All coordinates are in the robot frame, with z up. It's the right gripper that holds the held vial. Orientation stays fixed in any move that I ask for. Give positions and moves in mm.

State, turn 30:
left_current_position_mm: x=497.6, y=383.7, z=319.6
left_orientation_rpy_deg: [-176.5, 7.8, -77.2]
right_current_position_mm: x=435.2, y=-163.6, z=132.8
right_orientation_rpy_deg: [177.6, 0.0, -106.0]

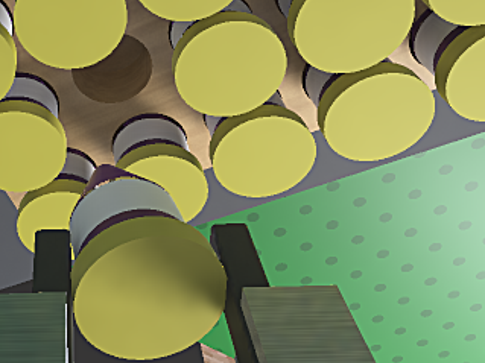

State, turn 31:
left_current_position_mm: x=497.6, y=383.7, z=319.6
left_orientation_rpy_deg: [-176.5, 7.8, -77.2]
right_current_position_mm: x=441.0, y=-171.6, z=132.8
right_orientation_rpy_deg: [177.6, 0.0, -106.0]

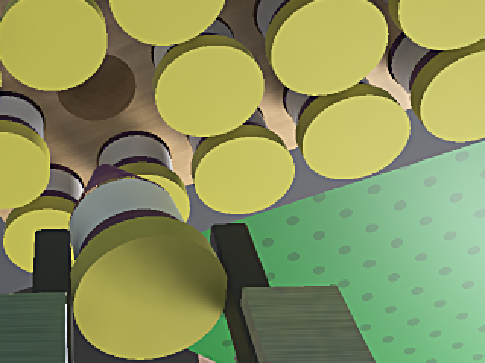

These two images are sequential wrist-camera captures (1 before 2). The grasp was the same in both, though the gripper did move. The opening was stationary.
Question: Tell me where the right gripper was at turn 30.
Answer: x=435.2, y=-163.6, z=132.8
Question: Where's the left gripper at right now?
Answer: x=497.6, y=383.7, z=319.6
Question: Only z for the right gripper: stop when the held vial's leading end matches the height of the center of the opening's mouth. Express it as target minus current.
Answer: x=0.0, y=0.0, z=-59.4
